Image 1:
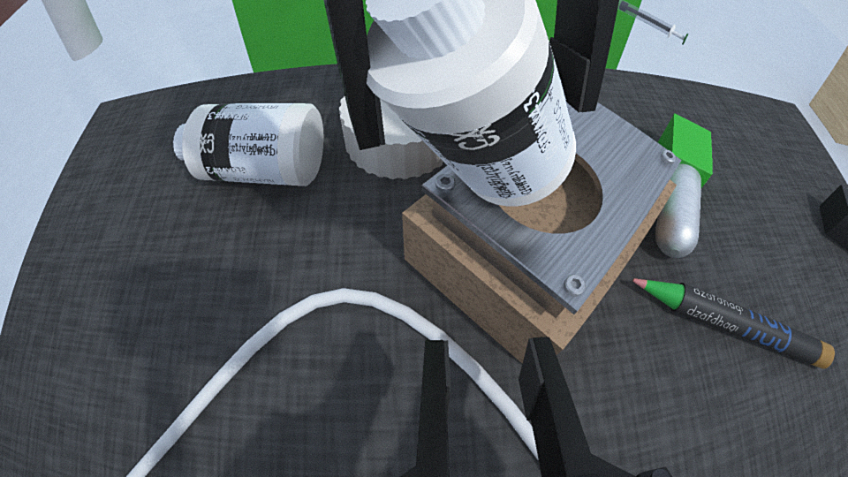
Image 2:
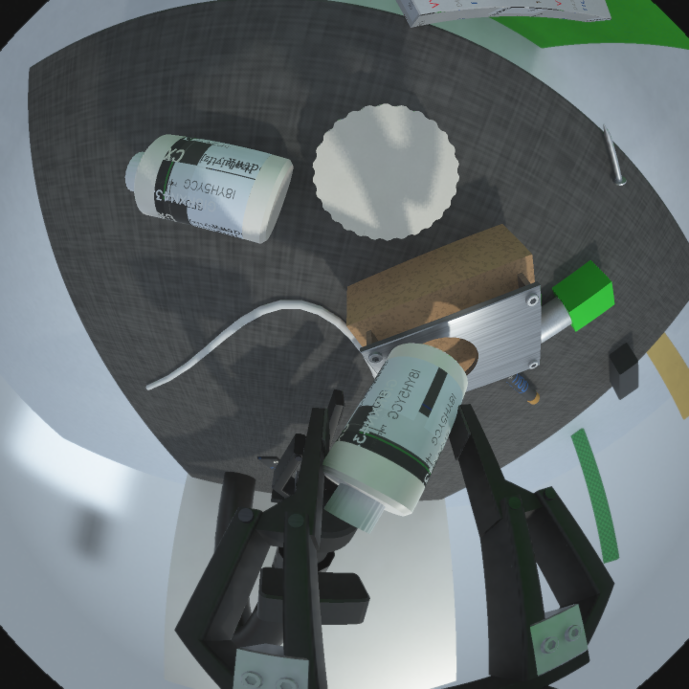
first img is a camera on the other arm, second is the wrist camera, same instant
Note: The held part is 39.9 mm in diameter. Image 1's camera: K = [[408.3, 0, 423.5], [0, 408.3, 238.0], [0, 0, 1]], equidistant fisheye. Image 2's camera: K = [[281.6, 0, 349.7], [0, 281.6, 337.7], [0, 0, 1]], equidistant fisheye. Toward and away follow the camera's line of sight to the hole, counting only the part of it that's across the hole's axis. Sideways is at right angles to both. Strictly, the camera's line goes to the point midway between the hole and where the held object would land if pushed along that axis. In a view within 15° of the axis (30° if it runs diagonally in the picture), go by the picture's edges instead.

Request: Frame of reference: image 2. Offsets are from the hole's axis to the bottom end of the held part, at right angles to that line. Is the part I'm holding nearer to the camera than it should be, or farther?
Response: It's nearer than it should be.
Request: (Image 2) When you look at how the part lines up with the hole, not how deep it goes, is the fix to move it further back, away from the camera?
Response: Yes
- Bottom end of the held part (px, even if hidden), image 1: (517, 151)
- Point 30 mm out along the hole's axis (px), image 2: (452, 416)
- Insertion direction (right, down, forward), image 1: [-0.02, 0.52, 0.85]
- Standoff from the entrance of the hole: 9.4 mm
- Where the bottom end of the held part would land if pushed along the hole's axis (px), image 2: (425, 355)
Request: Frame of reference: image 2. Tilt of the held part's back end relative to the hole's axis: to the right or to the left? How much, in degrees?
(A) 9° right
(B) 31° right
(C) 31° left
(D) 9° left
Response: C
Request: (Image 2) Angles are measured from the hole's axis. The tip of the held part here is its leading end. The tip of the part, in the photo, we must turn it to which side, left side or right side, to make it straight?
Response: left
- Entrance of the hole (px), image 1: (546, 182)
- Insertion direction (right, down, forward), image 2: [0.00, -0.72, 0.70]
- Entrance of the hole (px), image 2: (440, 365)
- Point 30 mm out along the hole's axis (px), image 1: (571, 118)
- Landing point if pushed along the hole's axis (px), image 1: (511, 169)
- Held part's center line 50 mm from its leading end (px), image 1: (464, 61)
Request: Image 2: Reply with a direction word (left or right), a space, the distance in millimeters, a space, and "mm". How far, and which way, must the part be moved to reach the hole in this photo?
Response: right 6.2 mm
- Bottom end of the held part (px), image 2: (428, 370)
